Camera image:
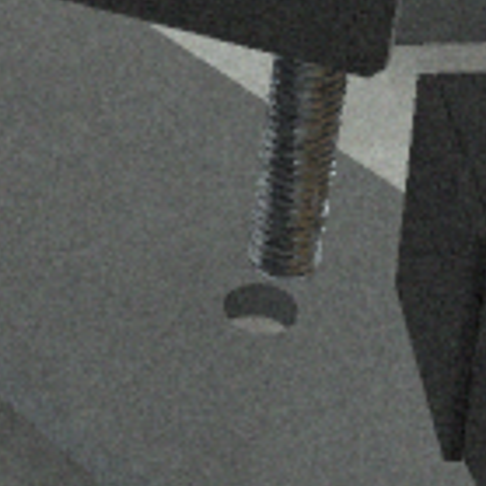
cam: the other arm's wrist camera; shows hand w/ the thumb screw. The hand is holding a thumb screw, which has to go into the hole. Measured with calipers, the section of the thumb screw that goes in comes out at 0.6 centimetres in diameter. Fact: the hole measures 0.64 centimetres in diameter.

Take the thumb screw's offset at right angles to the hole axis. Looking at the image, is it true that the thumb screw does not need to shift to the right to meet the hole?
Yes
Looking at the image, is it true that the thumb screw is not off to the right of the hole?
No
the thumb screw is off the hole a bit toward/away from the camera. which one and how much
toward, 3.2 mm
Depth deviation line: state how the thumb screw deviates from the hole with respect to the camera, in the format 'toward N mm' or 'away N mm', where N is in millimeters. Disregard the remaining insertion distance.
toward 3.2 mm
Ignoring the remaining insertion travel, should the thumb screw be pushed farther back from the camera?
Yes.
